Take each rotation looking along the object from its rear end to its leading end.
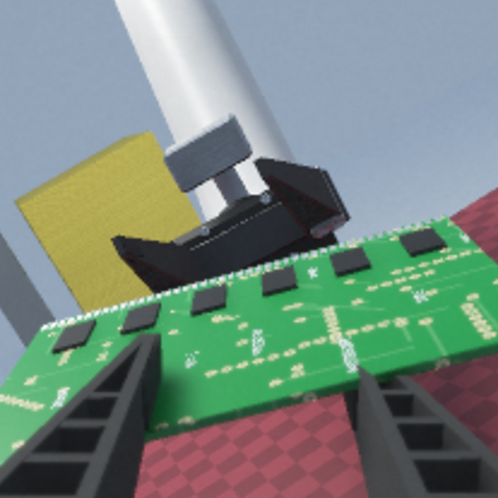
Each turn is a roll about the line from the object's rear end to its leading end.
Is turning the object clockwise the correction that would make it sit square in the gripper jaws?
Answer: Yes
